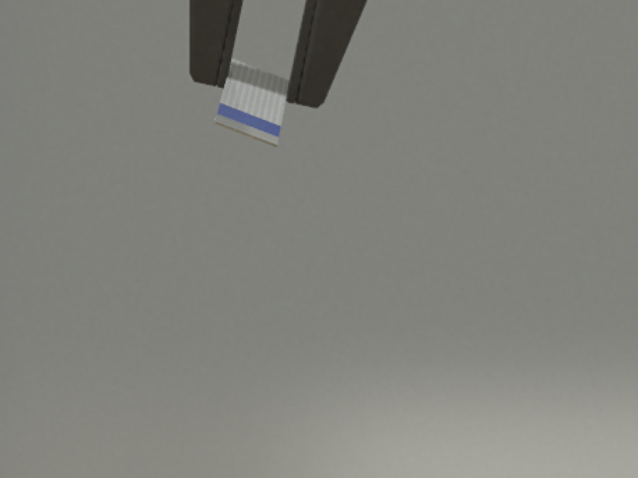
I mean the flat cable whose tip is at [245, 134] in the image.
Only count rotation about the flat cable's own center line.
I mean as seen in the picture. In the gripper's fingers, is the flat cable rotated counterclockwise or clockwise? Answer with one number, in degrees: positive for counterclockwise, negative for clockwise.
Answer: -9

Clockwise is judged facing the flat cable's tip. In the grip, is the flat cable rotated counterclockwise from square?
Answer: no

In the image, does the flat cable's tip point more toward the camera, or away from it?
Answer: toward

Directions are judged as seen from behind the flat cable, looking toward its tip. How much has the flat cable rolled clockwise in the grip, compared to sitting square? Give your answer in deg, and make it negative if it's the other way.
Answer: -9

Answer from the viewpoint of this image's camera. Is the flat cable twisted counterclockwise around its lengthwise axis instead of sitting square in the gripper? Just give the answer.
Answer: no
